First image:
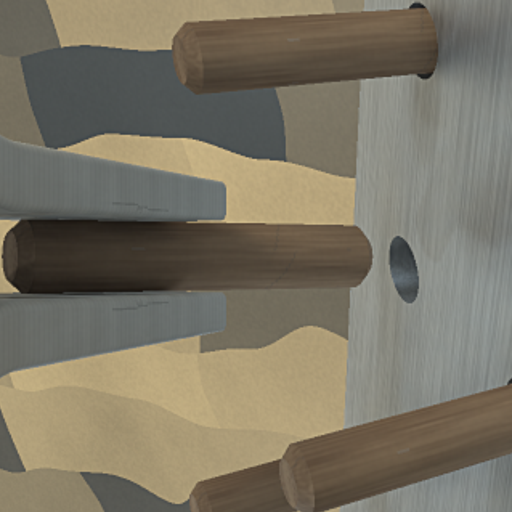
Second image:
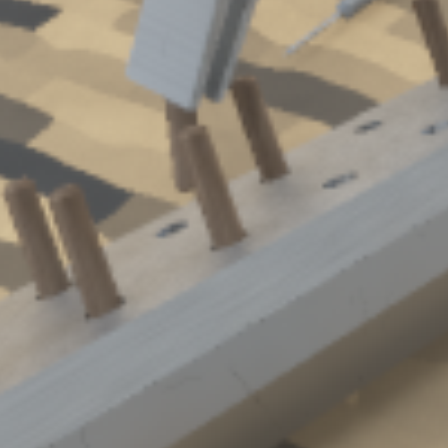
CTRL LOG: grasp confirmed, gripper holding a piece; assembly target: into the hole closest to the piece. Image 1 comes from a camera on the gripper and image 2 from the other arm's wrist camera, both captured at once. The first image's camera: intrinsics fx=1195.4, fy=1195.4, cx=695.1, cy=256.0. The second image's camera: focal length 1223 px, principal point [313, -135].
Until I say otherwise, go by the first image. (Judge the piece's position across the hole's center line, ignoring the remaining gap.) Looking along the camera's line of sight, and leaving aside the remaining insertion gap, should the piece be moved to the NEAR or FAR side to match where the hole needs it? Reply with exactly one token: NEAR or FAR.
FAR

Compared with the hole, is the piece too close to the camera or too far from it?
Too close

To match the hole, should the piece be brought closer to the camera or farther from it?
Farther

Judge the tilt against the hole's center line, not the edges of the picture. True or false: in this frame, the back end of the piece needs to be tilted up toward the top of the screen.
False

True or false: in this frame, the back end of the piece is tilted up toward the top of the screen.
True

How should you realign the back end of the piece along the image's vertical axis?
Tilt it down

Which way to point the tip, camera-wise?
Toward the camera.

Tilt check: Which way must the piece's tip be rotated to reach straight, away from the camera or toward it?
The tip must be rotated 9.7° toward the camera.

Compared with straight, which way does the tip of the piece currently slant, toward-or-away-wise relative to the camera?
Away from the camera

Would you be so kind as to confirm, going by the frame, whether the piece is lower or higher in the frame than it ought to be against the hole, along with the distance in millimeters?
Higher, 2.7 mm
